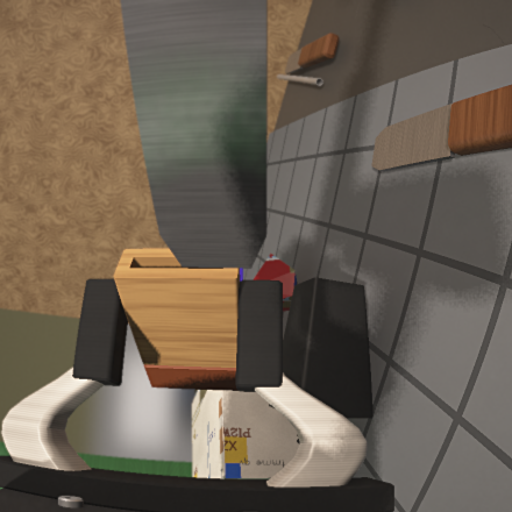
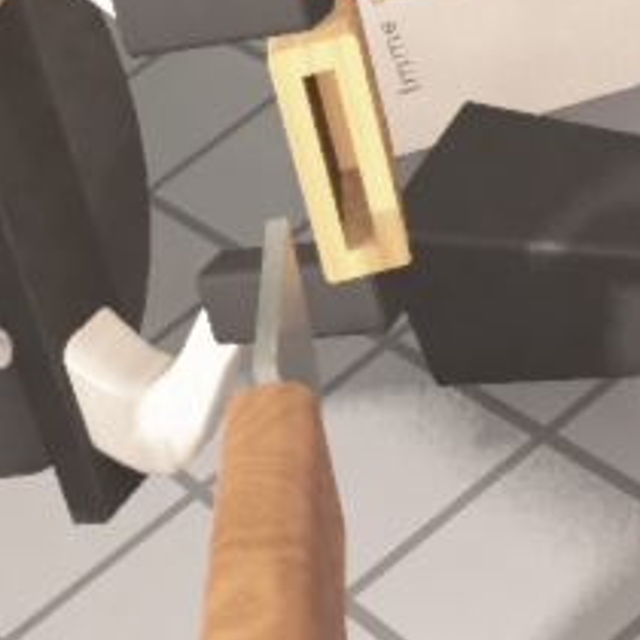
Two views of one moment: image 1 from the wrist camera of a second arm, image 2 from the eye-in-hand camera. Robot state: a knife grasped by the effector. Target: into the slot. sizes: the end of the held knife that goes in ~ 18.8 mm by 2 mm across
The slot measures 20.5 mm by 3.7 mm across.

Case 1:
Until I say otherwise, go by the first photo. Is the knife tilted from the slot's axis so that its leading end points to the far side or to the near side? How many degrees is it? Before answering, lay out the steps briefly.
Leading end at (216, 265)
30 mm back along its center line: (201, 110)
If it were straight, that would be at (207, 109)
The difference has a component of 0.4 px to the near side
At about 2.1 px/mm, that's 0.4 / 2.1 = 0.2 mm
Its back end leans asin(0.2 / 30) = 0° that way
Answer: 0 degrees
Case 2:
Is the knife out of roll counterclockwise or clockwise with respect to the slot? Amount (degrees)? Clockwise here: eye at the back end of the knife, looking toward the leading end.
clockwise, 3 degrees
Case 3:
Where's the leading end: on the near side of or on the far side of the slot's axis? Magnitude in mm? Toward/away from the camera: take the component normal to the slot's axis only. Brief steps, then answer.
The first photo: leading end at (216, 265), slot at (176, 262)
The second photo: leading end at (295, 278), slot at (340, 162)
Let g be the gap along the axis, d the offset away from the first photo's camera, and s the offset to the right in the first photo
s ≈ 7.8 mm
In the first photo it looks -1.8 mm out along the axis: 0.77 g + 0.63 d - 0.04 s = -1.8
In the second photo it looks -6.0 mm across the axis (right is positive): 0.93 d + 0.37 s = -6.0
Solving: g = 5.9 mm, d = -9.6 mm
Answer: near side, 9.6 mm
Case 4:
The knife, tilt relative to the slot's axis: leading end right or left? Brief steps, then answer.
Leading end at (216, 265)
30 mm back along its center line: (201, 110)
If it were straight, that would be at (207, 109)
The difference has a component of 6.9 px left
At about 6.98 px/mm, that's 6.9 / 6.98 = 1.0 mm
Its back end leans asin(1.0 / 30) = 2° that way, so its leading end points right
Answer: right
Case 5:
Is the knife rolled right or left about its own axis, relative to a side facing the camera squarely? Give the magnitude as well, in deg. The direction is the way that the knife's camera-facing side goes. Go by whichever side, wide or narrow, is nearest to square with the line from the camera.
left, 13 degrees
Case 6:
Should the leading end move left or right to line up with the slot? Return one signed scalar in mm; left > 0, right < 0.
7.8
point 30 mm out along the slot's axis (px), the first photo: (158, 129)
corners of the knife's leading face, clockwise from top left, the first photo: (183, 263), (251, 265), (251, 268), (182, 267)
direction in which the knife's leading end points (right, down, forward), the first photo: [0.00, 0.66, 0.75]
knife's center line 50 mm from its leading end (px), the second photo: (286, 461)
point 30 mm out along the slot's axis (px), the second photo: (348, 255)
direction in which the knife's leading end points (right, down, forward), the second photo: [0.00, -0.48, 0.88]
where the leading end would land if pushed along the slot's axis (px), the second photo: (295, 260)
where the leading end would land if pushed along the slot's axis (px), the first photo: (218, 288)
